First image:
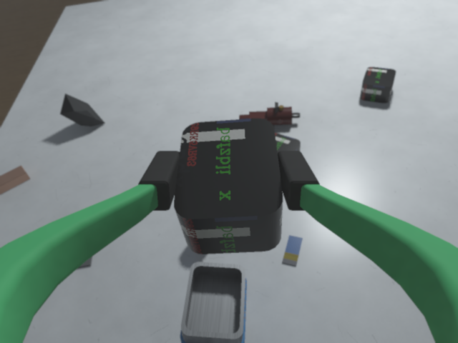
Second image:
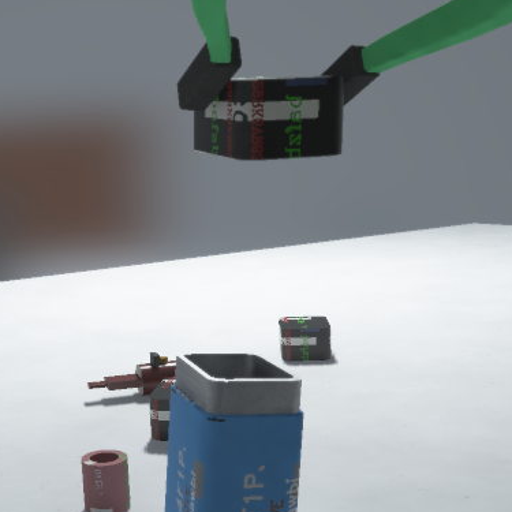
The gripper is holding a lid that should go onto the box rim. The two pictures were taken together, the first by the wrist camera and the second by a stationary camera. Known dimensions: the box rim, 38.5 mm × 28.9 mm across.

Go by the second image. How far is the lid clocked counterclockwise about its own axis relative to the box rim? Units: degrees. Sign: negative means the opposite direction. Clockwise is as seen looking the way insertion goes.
+4
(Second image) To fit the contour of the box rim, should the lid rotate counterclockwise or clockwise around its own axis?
clockwise
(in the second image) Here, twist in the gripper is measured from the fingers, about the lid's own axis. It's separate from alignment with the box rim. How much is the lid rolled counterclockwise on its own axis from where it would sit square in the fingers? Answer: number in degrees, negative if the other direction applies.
0
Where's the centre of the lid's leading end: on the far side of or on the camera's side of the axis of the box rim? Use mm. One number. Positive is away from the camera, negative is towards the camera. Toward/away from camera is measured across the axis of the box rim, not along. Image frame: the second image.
+8.0
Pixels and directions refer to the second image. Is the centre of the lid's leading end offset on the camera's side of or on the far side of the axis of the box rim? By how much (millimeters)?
far side, 8.0 mm
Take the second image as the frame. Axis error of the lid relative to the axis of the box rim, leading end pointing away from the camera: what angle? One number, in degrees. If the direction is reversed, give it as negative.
+7
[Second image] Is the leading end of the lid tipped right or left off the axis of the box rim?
right
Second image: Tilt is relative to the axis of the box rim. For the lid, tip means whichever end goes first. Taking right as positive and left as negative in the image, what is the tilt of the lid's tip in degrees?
3°
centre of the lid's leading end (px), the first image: [232, 201]
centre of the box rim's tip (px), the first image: [215, 297]
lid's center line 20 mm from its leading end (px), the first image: [228, 166]
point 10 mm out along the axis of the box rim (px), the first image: [214, 287]
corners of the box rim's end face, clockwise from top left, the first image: [191, 261], [245, 264], [242, 339], [179, 335]
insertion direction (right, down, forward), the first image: [-0.01, 0.72, 0.69]
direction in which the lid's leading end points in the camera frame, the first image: [0.09, 0.65, 0.75]
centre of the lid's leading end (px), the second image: [264, 152]
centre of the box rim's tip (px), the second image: [236, 365]
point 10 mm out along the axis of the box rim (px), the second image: [238, 333]
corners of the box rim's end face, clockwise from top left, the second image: [173, 352], [257, 352], [307, 380], [210, 381]
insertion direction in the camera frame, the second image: [-0.04, 0.99, 0.12]
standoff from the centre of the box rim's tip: 65.0 mm
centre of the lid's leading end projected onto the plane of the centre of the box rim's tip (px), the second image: [251, 361]
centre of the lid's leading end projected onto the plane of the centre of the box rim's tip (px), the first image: [230, 287]
